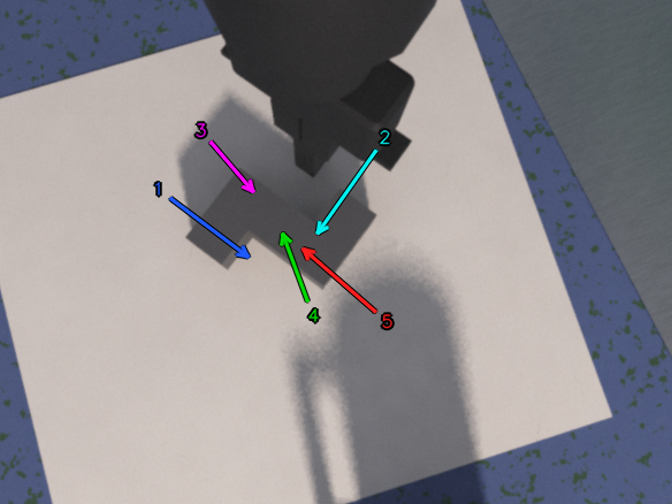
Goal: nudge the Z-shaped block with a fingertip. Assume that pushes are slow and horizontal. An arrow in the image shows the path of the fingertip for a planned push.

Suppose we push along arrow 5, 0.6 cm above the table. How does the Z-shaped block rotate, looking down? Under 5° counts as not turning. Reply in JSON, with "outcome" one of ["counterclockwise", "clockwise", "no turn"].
{"outcome": "no turn"}
